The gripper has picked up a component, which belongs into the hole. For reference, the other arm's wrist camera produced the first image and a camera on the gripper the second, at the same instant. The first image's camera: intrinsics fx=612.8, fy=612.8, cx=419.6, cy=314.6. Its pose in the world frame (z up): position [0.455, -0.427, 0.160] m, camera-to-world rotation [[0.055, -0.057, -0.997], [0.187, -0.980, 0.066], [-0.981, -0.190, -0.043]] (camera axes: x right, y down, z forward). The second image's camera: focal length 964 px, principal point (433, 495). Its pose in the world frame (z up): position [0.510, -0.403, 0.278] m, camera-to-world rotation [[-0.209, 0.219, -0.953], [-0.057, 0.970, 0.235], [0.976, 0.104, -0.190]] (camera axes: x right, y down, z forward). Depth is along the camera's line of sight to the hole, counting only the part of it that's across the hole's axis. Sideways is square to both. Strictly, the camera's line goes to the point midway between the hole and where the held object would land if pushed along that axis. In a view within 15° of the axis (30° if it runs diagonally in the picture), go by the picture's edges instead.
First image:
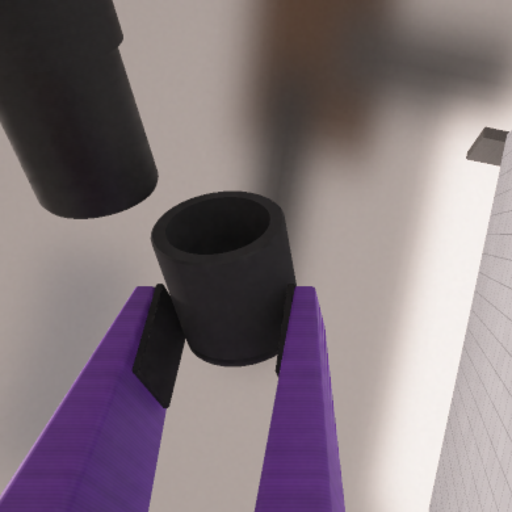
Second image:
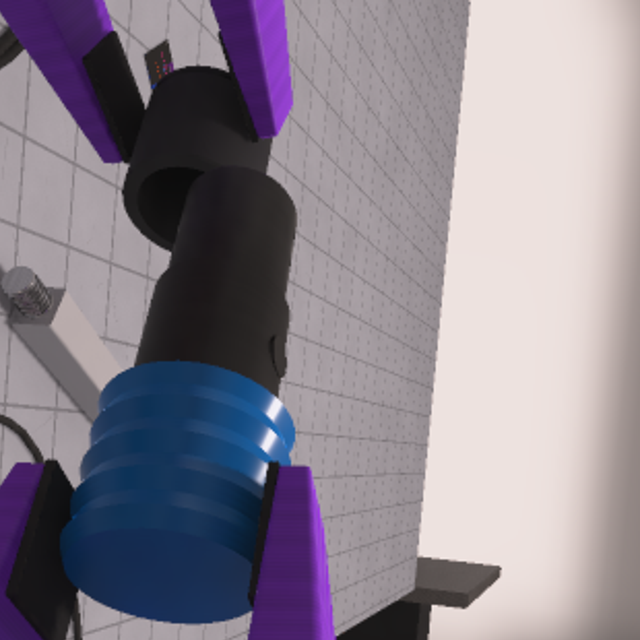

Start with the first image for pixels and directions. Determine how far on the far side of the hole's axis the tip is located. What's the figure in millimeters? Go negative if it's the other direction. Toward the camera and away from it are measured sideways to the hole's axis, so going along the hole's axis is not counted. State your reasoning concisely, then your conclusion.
The first image: tip at (101, 189), hole at (218, 224)
The second image: tip at (242, 209), hole at (190, 210)
Let g be the gap along the axis, d the offset away from the first image's camera, and s the offset to the right in the first image
s ≈ -16.6 mm
In the first image it looks 9.2 mm out along the axis: 0.85 g + 0.53 d + 0.04 s = 9.2
In the second image it looks 8.1 mm across the axis (right is positive): 0.86 d - 0.51 s = 8.1
Solving: g = 11.9 mm, d = -0.4 mm
Answer: -0.4
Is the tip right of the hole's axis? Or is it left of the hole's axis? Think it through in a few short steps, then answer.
Tip at (101, 189), hole at (218, 224)
Gap along the axis ≈ 11.9 mm
Pushed straight in, it lands at (125, 248)
Its miss has a component of 96.6 px left
Scale that way ≈ 5.84 px/mm
Offset = 96.6 / 5.84 = 16.5 mm
Answer: Left
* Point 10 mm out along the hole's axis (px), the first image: (205, 176)
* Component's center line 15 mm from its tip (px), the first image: (66, 100)
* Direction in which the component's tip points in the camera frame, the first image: [0.00, 0.74, 0.68]
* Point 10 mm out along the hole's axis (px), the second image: (181, 247)
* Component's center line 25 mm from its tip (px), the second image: (220, 318)
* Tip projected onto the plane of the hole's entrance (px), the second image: (251, 163)
